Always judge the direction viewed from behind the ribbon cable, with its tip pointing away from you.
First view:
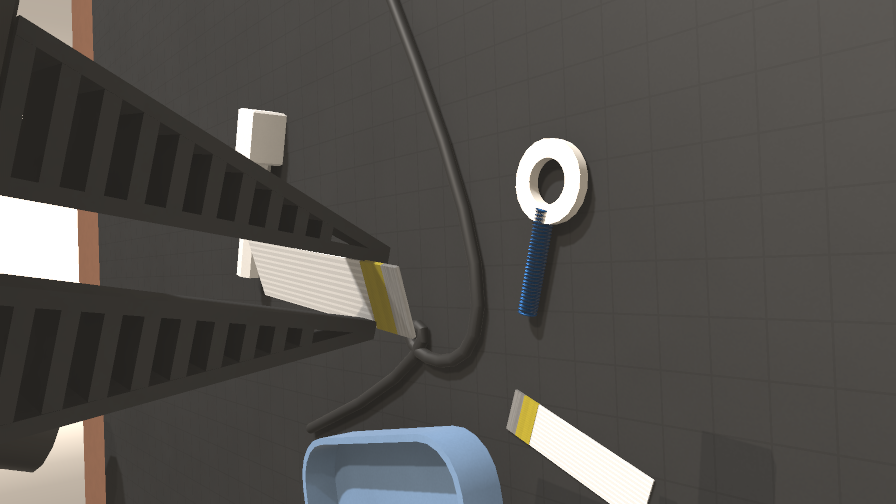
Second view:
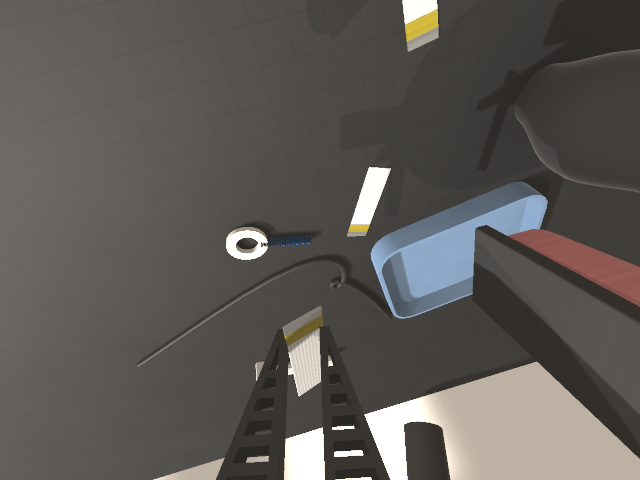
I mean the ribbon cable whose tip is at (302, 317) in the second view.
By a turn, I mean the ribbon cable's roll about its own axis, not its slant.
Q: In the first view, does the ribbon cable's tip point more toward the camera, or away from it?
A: toward

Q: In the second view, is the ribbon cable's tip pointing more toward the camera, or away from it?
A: toward

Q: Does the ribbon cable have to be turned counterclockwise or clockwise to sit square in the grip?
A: counterclockwise
